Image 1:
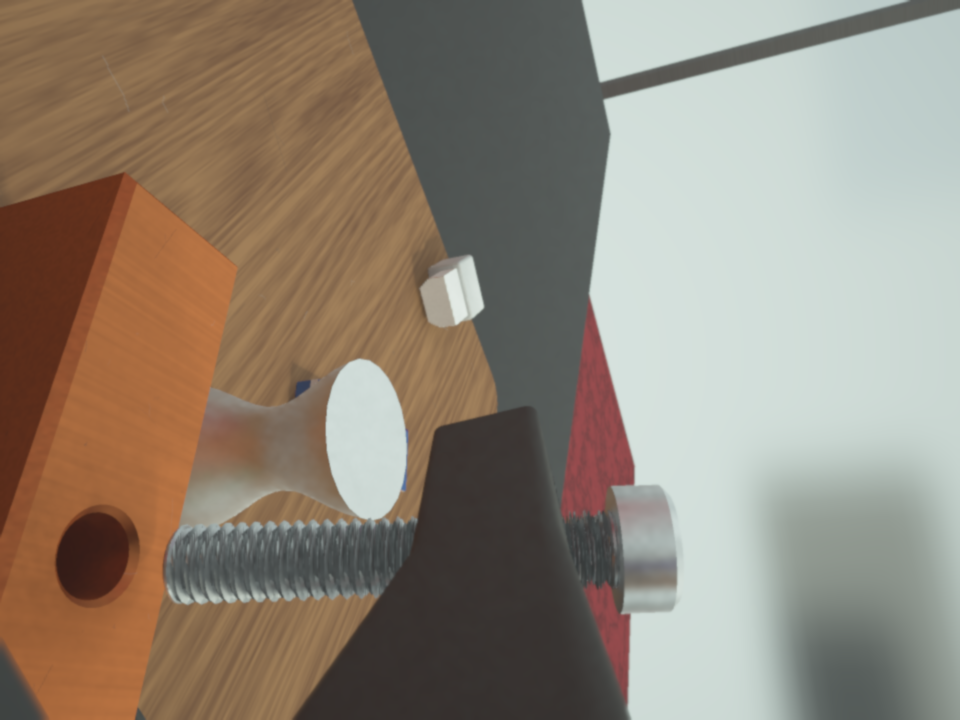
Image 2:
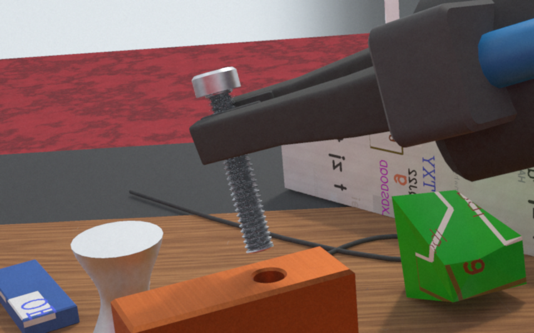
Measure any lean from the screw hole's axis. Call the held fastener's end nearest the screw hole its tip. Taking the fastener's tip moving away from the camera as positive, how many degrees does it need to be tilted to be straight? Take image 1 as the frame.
18°
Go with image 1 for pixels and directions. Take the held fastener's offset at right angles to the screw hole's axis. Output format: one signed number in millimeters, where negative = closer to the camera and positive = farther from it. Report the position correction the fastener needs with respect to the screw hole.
-6.0
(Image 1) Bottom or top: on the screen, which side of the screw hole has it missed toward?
bottom
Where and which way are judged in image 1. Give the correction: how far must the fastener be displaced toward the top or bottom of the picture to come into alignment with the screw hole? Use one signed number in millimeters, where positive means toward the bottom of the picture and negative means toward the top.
-1.6 mm
